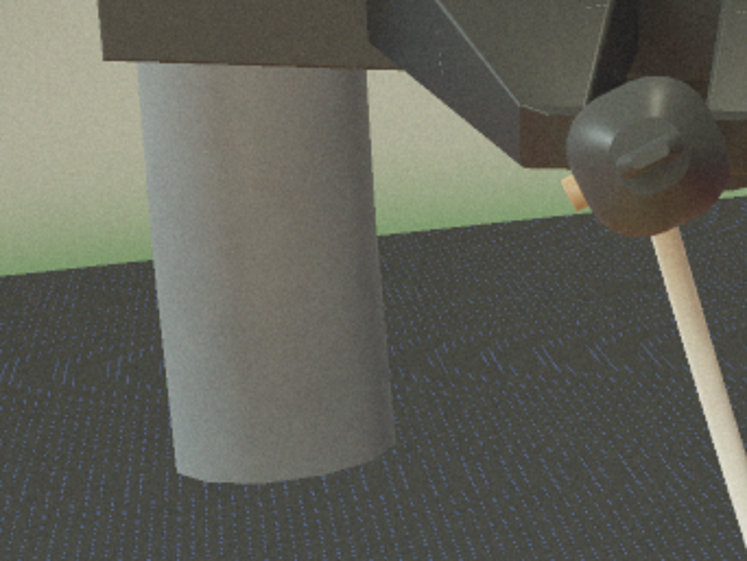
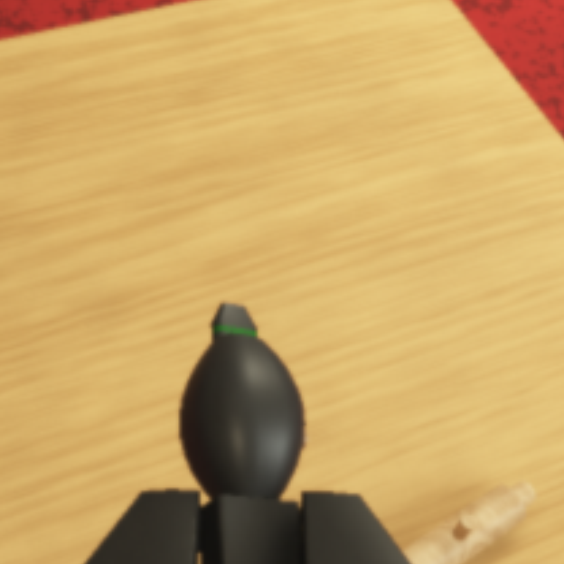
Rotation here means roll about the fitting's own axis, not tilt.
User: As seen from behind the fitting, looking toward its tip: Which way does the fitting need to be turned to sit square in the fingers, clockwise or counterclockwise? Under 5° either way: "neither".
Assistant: Counterclockwise
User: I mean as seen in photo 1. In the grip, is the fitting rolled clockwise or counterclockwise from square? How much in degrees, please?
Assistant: 28° counterclockwise
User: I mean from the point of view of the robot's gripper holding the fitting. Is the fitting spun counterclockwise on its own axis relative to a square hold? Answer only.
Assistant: No
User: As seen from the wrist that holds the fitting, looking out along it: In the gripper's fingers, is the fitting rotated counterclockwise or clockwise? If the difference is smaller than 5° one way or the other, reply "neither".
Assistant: Clockwise
